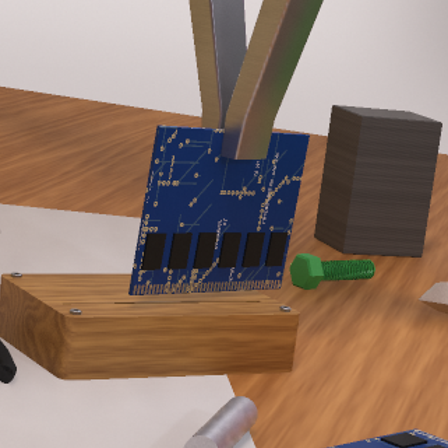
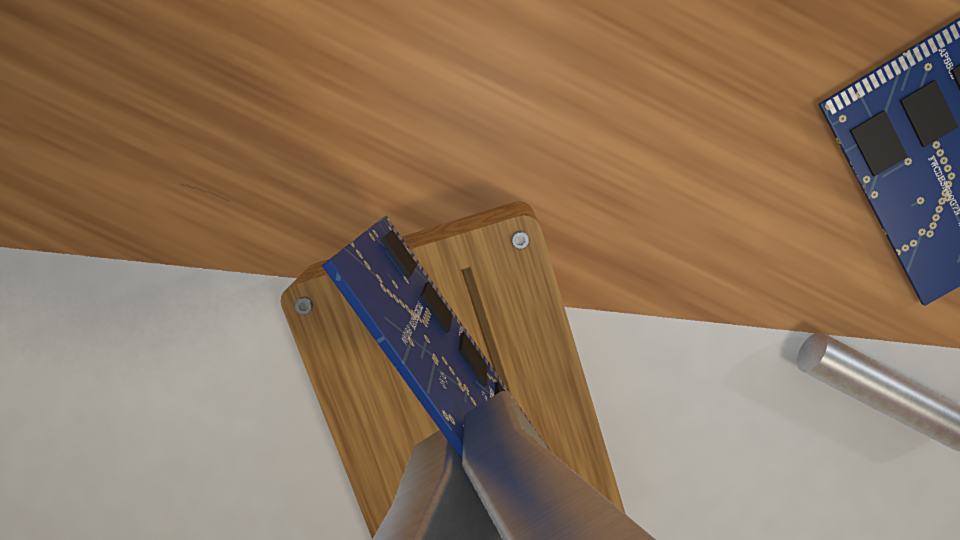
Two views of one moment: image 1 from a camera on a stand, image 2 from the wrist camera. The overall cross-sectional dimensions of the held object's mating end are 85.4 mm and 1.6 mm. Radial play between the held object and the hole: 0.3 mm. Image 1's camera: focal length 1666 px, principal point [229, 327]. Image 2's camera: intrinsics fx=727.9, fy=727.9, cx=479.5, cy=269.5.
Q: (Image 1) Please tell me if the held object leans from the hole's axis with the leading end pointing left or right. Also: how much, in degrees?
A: Left, 3 degrees

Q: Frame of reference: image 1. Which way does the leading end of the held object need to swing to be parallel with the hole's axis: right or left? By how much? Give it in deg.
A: Right, 3 degrees

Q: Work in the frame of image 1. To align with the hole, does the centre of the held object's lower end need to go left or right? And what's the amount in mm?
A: Left, 16 mm

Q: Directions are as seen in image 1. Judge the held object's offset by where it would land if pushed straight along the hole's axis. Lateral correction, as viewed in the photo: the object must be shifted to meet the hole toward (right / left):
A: Left

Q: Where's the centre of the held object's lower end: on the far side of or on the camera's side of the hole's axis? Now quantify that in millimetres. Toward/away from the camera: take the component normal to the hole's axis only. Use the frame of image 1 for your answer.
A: Far side, 12 mm

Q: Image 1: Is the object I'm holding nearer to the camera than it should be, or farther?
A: It's farther than it should be.

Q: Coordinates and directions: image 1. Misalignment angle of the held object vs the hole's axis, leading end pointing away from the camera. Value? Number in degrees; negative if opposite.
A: -1

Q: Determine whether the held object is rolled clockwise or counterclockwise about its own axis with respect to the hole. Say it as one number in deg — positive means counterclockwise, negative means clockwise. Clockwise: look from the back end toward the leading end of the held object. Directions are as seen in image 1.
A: 17
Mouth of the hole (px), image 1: [164, 302]
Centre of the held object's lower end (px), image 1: [207, 291]
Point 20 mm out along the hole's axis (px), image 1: [170, 251]
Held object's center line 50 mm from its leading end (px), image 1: [230, 165]
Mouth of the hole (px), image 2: [516, 426]
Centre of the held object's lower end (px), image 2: [485, 362]
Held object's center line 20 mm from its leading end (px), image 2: [485, 390]
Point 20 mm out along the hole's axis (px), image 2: [520, 466]
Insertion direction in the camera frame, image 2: [0.00, -0.23, 0.97]
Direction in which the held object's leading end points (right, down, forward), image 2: [0.01, -0.18, 0.98]
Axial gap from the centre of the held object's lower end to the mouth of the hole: 3 mm
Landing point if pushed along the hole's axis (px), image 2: [485, 357]
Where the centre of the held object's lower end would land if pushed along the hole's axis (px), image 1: [206, 300]

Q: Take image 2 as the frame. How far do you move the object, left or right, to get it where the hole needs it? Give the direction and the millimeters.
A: 7 mm right

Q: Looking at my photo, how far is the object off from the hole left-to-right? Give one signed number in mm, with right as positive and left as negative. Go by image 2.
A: -7 mm
